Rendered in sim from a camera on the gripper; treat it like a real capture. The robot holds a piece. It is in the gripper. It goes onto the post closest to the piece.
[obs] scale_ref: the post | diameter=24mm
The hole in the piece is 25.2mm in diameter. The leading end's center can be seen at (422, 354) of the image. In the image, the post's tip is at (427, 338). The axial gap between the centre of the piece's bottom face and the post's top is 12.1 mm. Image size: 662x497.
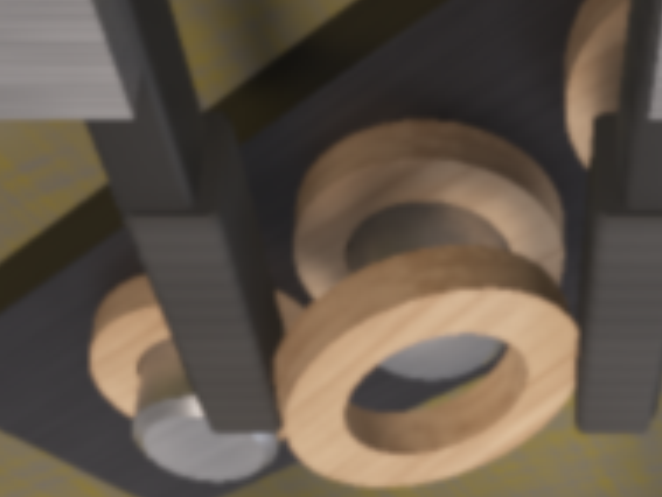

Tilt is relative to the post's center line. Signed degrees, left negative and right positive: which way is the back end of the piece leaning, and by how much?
+17°
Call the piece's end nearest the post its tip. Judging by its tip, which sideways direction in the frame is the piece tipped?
Left
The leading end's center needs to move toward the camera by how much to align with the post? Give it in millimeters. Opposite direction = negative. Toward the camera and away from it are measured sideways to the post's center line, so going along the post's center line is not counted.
-12.3
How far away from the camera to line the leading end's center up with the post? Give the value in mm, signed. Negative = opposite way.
12.3
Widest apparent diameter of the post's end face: 136 px
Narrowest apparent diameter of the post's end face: 86 px
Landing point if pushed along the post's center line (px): (424, 281)
